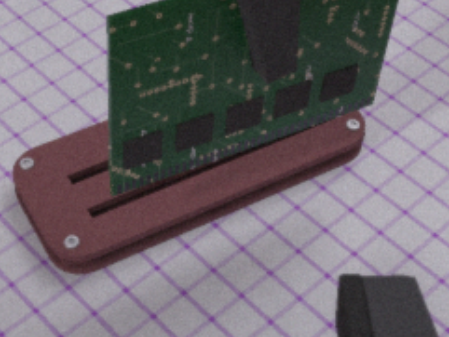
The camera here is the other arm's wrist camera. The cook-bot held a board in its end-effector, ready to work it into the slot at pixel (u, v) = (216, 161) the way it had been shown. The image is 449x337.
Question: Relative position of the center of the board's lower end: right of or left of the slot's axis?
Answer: Right

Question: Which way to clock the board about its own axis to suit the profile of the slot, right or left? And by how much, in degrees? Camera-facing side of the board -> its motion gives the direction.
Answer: 2° right

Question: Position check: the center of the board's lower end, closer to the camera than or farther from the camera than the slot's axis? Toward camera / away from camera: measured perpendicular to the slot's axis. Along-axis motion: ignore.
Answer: Closer

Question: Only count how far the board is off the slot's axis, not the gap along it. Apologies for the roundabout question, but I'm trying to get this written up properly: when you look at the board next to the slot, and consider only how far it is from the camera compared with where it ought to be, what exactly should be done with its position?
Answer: Move it farther from the camera

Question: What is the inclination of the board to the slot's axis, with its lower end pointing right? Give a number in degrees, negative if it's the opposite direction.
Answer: -2

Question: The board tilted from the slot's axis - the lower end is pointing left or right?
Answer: Left

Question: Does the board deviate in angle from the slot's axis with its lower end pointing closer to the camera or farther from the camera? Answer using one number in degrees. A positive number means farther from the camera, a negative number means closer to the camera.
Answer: 1

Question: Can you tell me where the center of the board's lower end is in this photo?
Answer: [247, 146]

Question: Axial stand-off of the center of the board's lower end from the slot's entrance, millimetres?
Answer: 21.9 mm

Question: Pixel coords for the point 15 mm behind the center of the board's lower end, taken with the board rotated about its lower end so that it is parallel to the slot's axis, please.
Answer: [250, 107]
